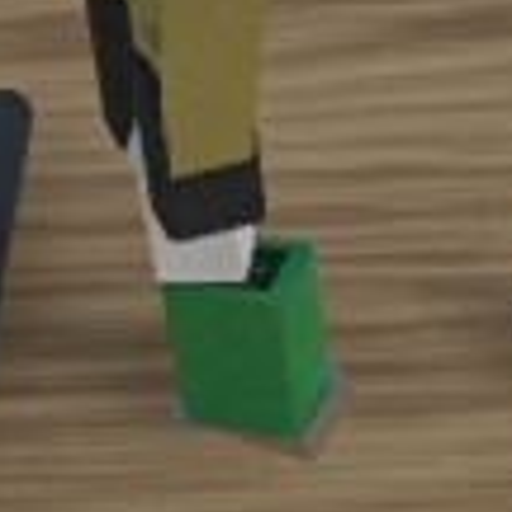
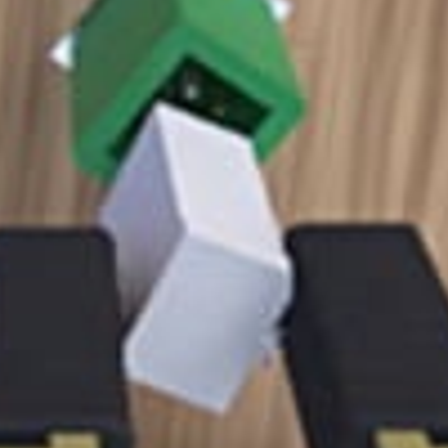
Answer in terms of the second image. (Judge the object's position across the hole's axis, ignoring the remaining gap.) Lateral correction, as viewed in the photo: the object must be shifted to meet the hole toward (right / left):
Right

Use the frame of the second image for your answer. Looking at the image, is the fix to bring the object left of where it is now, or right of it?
The fix is to bring it right.

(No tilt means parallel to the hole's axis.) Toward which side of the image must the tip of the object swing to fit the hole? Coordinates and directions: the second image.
Right

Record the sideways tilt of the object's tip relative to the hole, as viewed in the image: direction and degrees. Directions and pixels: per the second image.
Left, 2°

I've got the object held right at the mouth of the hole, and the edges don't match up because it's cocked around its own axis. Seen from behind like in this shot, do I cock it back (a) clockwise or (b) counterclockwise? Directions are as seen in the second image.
a

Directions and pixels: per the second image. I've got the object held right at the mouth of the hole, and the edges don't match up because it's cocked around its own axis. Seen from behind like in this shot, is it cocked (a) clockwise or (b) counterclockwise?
b

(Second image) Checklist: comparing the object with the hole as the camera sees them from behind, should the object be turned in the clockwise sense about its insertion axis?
Yes

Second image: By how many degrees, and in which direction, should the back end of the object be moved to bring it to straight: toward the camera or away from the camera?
2°, toward the camera

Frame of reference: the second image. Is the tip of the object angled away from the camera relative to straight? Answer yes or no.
no

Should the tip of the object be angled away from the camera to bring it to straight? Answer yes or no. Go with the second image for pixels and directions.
yes

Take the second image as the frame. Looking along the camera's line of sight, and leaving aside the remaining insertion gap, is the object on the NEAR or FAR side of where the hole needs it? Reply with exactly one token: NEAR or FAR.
FAR

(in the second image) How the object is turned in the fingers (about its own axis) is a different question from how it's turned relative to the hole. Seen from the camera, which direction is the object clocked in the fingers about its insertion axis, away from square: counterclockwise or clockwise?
clockwise

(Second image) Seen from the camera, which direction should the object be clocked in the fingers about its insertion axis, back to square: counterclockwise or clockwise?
counterclockwise

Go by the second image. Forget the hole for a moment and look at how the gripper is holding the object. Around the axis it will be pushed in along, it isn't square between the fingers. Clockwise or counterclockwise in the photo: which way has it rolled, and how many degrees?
clockwise, 26 degrees
